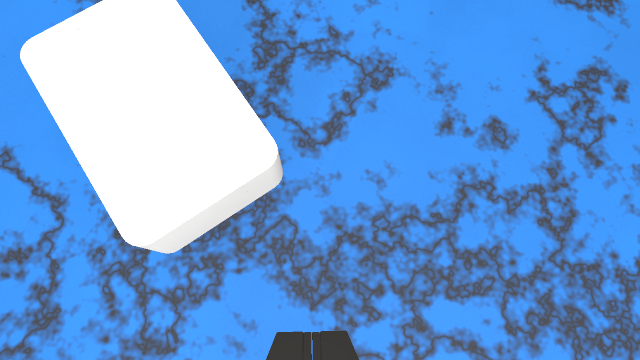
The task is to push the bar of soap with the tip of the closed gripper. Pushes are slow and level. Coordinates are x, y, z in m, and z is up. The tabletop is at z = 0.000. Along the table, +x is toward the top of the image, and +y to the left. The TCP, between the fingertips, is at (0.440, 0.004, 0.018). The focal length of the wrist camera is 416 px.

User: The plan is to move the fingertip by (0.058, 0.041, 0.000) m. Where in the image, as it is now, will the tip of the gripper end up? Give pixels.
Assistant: (190, 168)

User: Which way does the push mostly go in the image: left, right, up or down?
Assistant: up

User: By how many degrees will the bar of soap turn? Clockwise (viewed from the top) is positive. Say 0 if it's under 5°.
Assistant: 0

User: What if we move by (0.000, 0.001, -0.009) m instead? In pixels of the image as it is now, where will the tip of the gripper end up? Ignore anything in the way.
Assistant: (310, 353)
